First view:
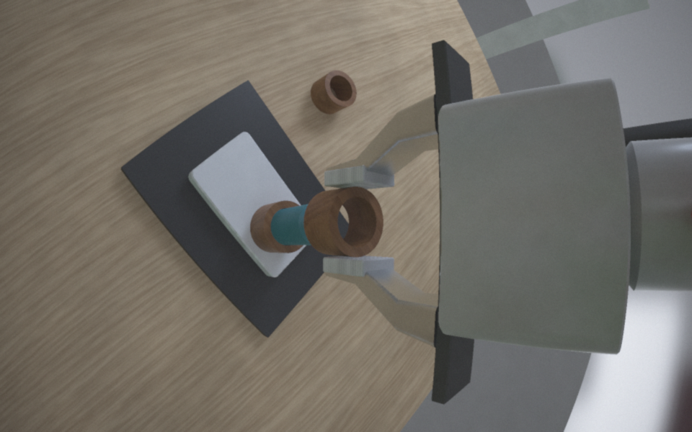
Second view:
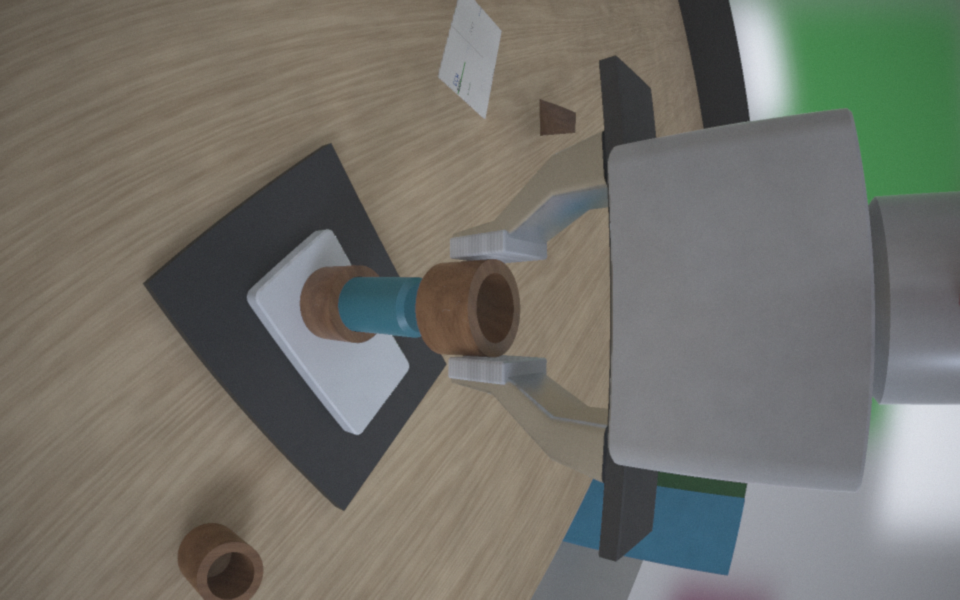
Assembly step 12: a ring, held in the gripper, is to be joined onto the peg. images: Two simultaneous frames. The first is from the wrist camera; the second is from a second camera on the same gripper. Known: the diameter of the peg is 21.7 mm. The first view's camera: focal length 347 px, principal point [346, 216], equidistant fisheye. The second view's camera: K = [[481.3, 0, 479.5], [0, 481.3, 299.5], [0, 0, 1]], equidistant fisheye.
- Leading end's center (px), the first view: [330, 222]
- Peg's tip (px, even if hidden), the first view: [318, 223]
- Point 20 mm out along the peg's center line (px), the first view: [342, 221]
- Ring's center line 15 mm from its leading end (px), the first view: [350, 222]
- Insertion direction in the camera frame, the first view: [-0.62, 0.07, 0.78]
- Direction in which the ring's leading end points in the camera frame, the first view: [-0.62, 0.03, 0.79]
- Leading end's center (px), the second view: [445, 308]
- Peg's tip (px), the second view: [421, 307]
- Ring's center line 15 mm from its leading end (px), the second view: [482, 308]
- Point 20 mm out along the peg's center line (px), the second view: [466, 309]
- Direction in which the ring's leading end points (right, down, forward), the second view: [-0.83, 0.02, 0.56]
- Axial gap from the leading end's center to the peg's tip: 11 mm
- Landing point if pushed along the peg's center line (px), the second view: [421, 307]
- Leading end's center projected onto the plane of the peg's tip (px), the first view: [318, 223]
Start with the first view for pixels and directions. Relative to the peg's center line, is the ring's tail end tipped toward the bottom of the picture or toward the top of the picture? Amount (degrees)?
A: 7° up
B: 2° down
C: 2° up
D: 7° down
B
